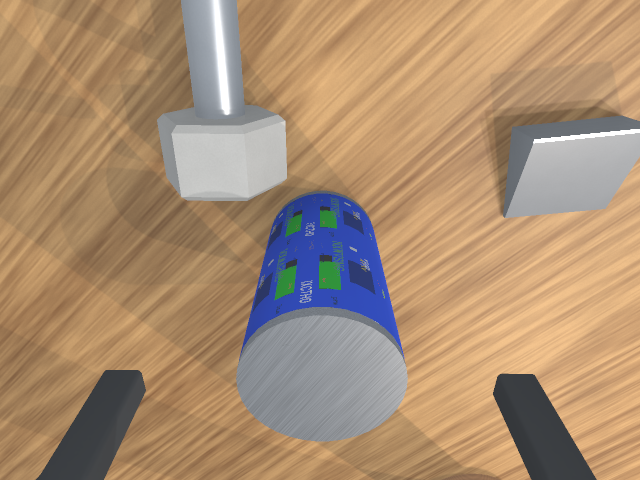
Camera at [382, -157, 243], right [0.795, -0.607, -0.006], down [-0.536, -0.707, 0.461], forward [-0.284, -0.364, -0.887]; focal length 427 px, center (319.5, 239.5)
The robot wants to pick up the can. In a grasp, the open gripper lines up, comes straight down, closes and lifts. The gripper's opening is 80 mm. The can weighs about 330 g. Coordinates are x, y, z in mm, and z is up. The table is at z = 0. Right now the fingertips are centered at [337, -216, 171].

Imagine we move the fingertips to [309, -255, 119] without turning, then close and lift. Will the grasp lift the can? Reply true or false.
true
